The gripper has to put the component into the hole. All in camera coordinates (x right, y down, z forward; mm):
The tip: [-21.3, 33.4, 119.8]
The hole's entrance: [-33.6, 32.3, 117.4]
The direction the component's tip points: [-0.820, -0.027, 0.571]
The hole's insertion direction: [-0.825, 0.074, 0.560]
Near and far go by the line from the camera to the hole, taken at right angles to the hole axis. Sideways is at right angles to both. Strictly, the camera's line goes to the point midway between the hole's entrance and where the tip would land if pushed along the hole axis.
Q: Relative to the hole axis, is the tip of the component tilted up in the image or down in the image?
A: Up
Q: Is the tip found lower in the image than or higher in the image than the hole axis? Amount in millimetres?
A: Higher, 1.0 mm
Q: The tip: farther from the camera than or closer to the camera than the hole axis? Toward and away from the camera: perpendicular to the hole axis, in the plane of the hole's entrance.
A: Farther
